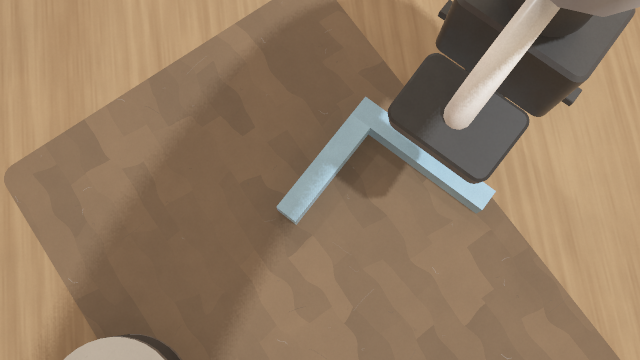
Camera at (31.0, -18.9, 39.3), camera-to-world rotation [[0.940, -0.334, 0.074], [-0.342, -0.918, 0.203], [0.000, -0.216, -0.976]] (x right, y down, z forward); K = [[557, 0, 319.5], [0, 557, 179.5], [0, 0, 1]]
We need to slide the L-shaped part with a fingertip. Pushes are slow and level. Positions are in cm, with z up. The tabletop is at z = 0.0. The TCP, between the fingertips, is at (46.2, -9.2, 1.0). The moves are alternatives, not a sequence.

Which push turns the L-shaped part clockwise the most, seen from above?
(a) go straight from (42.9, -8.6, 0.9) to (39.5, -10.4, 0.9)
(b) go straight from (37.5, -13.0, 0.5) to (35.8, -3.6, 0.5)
(b)
